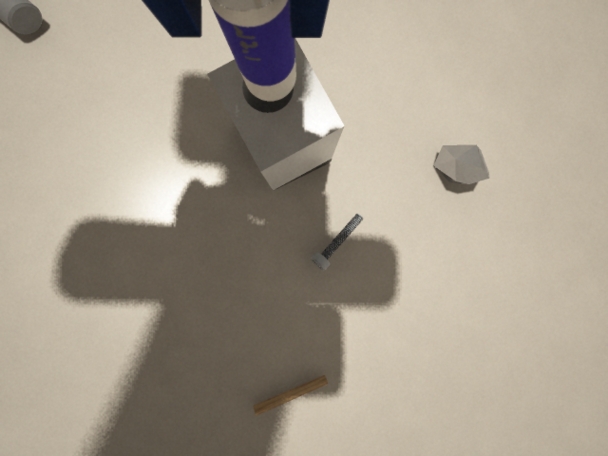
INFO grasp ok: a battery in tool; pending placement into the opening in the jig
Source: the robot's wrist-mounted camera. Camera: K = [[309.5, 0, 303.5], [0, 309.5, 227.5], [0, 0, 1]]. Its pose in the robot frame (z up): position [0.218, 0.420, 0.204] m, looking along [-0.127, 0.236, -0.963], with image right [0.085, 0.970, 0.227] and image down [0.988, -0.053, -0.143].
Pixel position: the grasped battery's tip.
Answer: (270, 75)
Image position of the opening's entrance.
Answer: (268, 87)
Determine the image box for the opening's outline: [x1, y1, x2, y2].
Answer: [242, 62, 293, 112]
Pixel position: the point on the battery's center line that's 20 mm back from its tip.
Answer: (262, 44)
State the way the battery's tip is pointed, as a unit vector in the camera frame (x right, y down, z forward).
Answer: [0.00, -0.05, 1.00]
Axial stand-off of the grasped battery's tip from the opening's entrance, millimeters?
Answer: 5.2 mm
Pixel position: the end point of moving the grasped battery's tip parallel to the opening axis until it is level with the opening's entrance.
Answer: (271, 82)
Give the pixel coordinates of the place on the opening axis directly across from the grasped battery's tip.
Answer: (266, 80)
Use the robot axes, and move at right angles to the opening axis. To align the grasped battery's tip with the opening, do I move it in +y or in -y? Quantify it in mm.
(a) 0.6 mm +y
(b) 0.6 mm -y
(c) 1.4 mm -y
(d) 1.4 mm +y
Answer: c
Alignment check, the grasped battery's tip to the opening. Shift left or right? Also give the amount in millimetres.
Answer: 1.7 mm left
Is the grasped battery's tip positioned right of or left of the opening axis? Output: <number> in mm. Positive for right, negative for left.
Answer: 1.7
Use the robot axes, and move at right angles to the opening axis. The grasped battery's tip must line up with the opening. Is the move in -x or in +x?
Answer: +x
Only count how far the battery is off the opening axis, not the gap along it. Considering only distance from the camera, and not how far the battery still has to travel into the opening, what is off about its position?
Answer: It is too far from the camera
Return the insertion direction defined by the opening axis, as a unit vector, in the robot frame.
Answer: [-0.11, 0.23, -0.97]
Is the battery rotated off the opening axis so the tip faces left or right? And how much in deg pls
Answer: 1° right
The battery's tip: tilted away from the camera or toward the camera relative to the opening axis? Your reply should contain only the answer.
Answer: Away
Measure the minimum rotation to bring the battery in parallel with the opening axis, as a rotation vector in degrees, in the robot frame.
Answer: [-1, -4, -1]
